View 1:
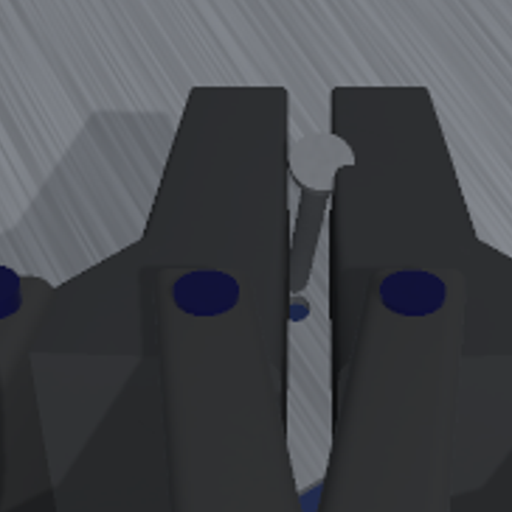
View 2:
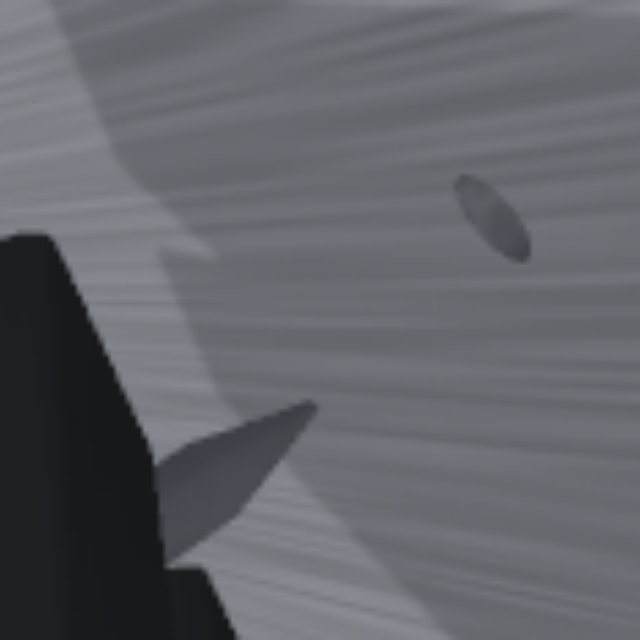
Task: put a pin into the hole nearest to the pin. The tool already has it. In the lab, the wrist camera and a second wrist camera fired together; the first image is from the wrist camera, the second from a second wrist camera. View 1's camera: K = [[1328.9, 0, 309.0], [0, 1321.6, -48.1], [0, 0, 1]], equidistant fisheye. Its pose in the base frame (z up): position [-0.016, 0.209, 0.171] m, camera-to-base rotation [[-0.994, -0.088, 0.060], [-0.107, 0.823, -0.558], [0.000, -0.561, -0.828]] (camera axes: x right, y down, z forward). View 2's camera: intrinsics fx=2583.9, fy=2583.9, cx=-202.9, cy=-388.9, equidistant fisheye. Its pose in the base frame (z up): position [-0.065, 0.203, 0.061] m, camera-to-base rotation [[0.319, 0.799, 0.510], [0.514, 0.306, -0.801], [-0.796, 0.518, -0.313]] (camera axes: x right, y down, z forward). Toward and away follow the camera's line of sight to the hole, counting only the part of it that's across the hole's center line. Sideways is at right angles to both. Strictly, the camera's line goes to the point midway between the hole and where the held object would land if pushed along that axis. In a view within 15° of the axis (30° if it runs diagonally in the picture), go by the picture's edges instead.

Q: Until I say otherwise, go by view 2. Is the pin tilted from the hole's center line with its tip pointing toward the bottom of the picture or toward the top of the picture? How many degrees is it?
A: Down, 3°

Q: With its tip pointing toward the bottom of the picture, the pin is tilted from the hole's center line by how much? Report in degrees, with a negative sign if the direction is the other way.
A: +3

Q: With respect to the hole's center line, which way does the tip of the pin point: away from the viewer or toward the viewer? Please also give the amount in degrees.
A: Away, 3°

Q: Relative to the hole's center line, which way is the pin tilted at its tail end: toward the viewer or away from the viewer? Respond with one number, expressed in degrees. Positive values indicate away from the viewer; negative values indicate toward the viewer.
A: -3
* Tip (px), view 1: (293, 292)
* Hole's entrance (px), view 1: (295, 308)
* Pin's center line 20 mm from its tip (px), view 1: (309, 219)
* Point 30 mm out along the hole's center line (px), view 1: (292, 200)
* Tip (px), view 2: (314, 405)
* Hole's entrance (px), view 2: (493, 218)
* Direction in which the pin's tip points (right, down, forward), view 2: [0.83, -0.45, 0.34]
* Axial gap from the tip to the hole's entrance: 8 mm
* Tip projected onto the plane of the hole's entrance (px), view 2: (515, 235)
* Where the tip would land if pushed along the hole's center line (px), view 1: (294, 315)
